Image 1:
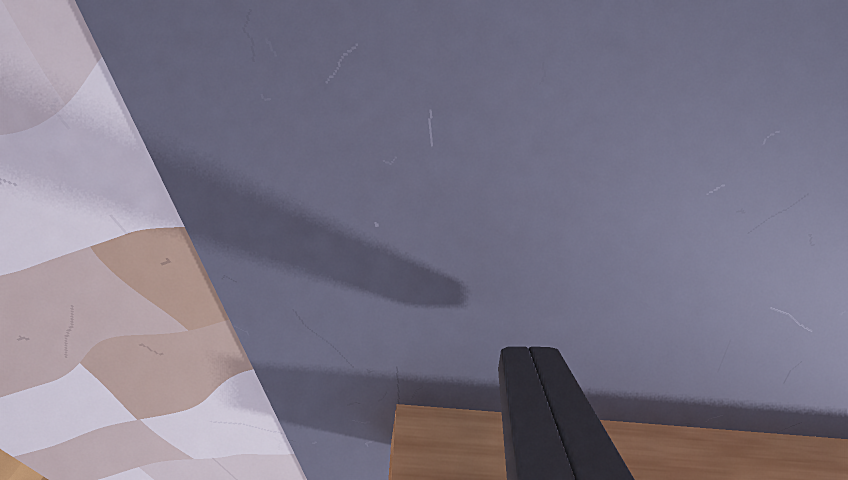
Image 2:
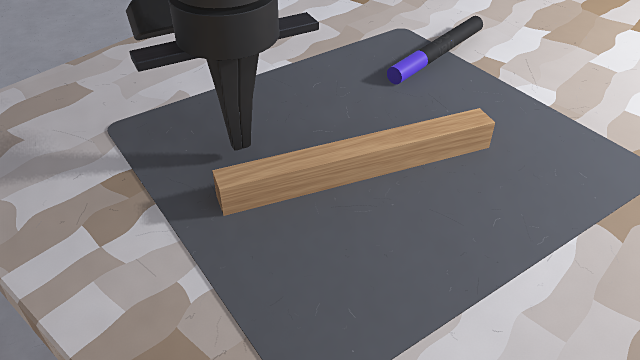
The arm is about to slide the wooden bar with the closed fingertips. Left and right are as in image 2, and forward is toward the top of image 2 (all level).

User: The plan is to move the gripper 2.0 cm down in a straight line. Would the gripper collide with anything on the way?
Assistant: Yes.
